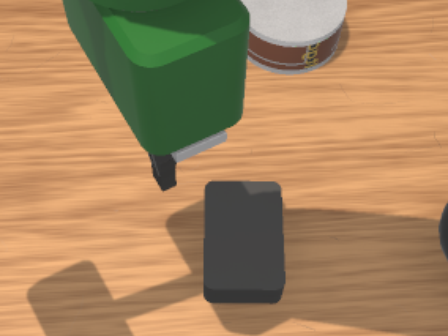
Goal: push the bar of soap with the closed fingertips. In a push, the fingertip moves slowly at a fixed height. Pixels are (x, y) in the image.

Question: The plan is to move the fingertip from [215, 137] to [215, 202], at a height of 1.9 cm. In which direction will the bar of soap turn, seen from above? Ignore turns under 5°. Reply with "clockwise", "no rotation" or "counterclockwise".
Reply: counterclockwise
